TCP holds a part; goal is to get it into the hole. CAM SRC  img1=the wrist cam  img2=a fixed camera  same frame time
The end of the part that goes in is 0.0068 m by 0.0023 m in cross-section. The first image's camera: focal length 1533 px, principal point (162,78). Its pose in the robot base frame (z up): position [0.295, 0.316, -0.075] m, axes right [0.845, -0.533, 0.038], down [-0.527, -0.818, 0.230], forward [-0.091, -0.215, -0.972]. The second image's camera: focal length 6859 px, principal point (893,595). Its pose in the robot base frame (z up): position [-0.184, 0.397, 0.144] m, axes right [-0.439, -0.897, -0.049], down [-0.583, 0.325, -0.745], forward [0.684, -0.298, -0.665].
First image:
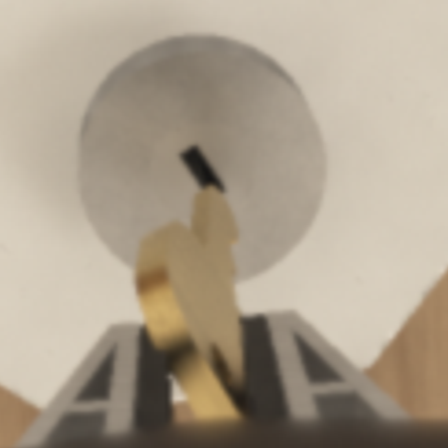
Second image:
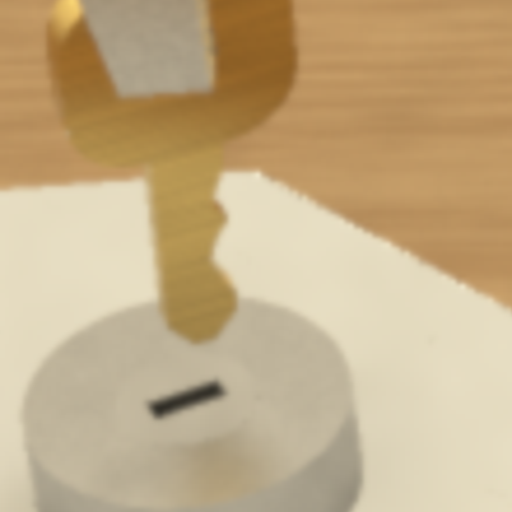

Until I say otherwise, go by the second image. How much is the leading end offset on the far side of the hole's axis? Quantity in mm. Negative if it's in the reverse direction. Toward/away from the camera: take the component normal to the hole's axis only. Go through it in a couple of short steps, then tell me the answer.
The second image: leading end at (202,333), hole at (187,399)
The first image: leading end at (218,204), hole at (202,172)
Let g be the gap along the axis, d the offset away from the second image's camera, and s the offset to the right in the second image
s ≈ 2.2 mm
In the second image it looks 5.6 mm out along the axis: 0.77 g + 0.64 d = 5.6
In the first image it looks 0.9 mm across the axis (right is positive): 1.0 d + 0.07 s = 0.9
Solving: g = 6.7 mm, d = 0.7 mm
Answer: 0.7

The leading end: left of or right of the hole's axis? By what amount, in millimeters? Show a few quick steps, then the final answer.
Leading end at (202,333), hole at (187,399)
Gap along the axis ≈ 6.7 mm
Pushed straight in, it lands at (210,390)
Its miss has a component of 24.7 px right
Scale that way ≈ 11.15 px/mm
Offset = 24.7 / 11.15 = 2.2 mm
Answer: 2.2 mm right

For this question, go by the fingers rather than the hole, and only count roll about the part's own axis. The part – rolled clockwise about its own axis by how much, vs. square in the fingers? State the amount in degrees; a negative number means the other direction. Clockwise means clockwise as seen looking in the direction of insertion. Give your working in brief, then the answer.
Across its leading end, its midline runs from (191,337) to (212,330)
Square in the fingers, that would run from (190,333) to (213,334)
So it's rolled about 25° counterclockwise
Answer: -25

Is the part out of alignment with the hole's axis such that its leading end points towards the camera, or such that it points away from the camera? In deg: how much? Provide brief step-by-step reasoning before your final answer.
Leading end at (202,333)
20 mm back along its center line: (185,173)
If it were straight, that would be at (175,157)
The difference has a component of 15.9 px towards the camera
At about 6.99 px/mm, that's 15.9 / 6.99 = 2.3 mm
Its rear end leans asin(2.3 / 20) = 7° that way, so its leading end points away from the camera
Answer: 7° away
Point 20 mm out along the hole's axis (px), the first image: (214,226)
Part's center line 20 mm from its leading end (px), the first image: (212,275)
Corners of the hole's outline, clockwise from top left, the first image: (177,154), (196,143), (227,190), (209,201)
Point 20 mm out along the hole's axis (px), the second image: (160,226)
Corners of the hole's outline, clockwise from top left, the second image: (145,404), (218,379), (228,395), (155,420)
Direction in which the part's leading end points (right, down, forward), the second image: [0.00, 0.67, 0.74]
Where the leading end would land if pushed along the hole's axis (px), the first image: (213,187)
